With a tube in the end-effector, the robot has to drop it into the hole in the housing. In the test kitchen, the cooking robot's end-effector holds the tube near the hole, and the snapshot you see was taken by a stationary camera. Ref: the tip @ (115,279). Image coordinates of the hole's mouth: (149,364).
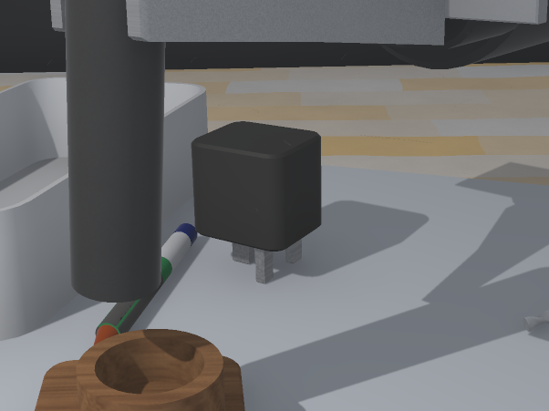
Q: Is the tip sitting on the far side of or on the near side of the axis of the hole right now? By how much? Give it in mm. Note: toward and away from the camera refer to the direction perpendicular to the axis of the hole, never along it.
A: far side, 9.7 mm

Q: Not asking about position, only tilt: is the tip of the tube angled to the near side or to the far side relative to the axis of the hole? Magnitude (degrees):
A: far side, 4 deg

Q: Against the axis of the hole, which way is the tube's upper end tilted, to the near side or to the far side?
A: near side

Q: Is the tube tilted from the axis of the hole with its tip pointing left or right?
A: left

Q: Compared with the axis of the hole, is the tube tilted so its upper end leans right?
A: yes
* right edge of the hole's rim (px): (204,359)
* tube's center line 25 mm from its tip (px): (115,195)
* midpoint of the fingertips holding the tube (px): (92,14)
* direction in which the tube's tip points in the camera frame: [-0.02, 0.93, 0.36]
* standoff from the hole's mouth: 20.9 mm
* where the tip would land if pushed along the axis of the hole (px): (121,348)
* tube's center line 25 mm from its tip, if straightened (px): (109,192)
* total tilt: 6 deg
